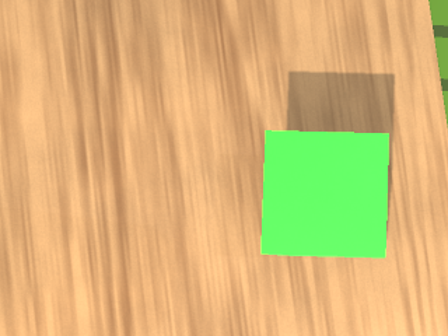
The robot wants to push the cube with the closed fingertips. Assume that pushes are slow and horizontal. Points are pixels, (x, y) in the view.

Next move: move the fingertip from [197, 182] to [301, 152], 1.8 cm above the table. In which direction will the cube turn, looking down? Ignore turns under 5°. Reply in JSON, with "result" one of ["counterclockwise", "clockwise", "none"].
{"result": "clockwise"}
